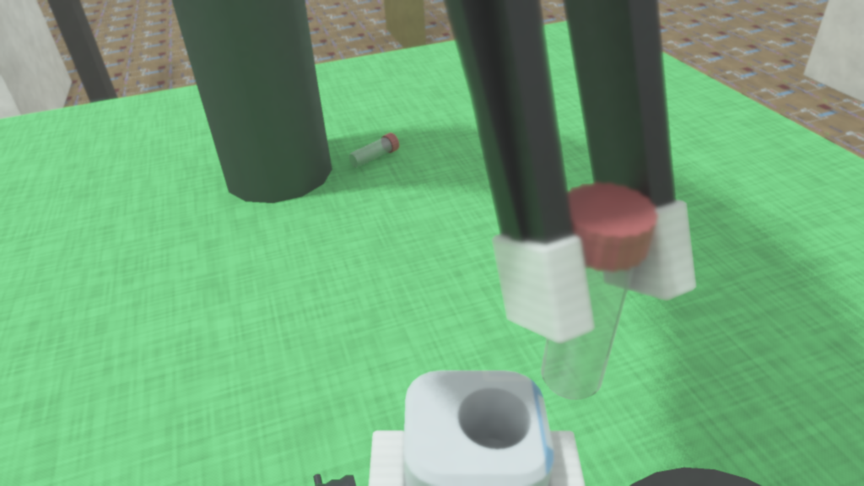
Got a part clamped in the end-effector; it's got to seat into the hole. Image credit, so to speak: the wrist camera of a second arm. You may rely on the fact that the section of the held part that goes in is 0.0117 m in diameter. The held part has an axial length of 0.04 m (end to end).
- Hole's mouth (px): [494, 417]
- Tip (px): [570, 377]
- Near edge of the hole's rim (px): [487, 448]
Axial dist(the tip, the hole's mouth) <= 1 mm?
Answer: No
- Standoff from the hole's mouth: 8.2 mm
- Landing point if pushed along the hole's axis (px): [564, 403]
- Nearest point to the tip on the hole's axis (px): [497, 390]
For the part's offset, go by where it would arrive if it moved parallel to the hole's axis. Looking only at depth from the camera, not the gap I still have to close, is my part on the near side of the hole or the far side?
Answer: It's on the far side.
